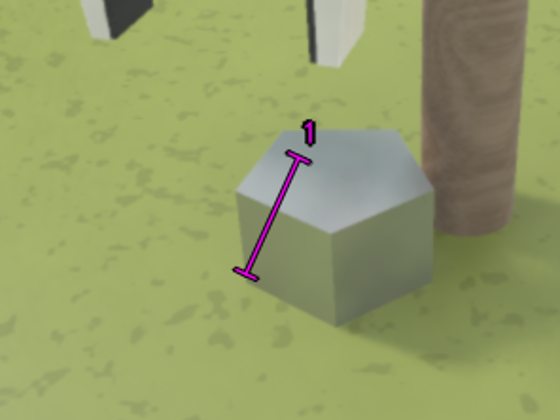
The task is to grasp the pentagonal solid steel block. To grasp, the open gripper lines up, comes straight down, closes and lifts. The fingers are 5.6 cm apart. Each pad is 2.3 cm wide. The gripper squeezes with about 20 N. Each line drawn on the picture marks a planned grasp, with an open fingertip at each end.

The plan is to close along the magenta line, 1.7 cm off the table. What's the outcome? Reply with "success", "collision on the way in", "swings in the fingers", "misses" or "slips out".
success
